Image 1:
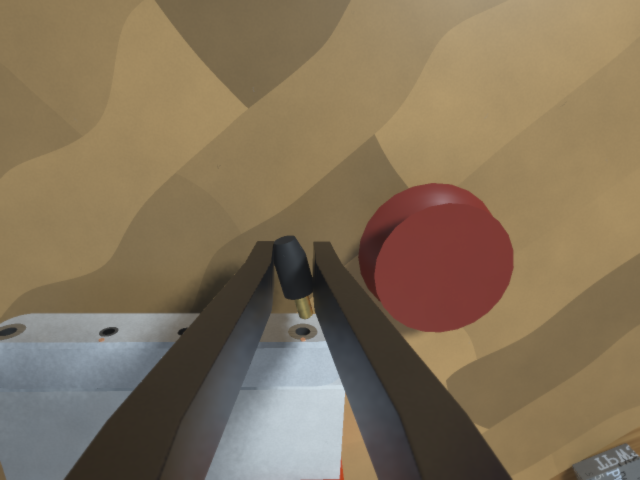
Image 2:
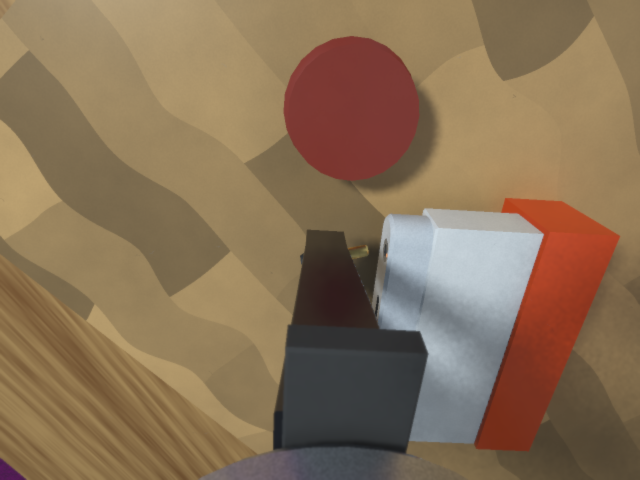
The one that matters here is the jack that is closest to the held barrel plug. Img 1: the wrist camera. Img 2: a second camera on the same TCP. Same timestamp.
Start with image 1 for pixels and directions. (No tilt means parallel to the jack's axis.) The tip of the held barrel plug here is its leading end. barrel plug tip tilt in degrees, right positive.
15

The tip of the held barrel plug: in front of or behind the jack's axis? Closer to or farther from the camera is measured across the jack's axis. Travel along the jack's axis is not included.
in front

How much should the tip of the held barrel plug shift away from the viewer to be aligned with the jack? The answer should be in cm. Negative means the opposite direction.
0.35

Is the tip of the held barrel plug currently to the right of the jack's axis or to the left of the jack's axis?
right

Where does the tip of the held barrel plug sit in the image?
(306,316)

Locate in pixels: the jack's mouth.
(302,331)

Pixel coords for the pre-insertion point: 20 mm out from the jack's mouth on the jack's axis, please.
(303,285)

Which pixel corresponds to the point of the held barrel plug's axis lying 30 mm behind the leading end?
(285,244)

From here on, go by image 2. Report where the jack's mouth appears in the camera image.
(385,250)

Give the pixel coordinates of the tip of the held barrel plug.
(368,250)

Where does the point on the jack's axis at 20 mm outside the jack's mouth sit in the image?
(343,247)

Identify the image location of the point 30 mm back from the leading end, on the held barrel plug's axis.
(305,262)

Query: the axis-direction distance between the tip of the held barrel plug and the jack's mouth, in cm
0.89 cm

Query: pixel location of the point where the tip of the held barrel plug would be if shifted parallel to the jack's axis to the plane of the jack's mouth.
(386,251)

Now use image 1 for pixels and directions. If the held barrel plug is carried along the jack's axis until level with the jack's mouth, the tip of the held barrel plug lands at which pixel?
(306,336)

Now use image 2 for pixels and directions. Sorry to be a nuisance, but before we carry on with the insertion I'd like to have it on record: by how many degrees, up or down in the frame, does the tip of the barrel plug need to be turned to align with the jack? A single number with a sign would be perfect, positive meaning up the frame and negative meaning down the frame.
-14°

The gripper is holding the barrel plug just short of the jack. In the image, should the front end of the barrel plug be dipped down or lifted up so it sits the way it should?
down
